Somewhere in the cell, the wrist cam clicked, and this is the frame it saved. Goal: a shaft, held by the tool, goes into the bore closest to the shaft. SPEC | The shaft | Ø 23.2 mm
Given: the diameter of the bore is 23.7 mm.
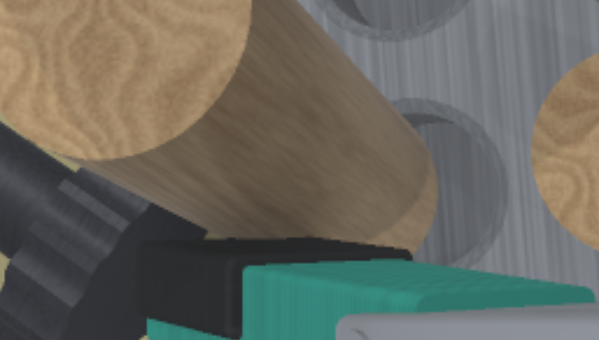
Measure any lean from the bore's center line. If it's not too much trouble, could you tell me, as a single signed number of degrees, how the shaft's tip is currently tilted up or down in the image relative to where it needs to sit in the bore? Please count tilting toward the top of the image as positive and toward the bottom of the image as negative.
-8.2°

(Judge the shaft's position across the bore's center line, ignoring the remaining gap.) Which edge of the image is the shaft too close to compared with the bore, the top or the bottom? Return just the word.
bottom
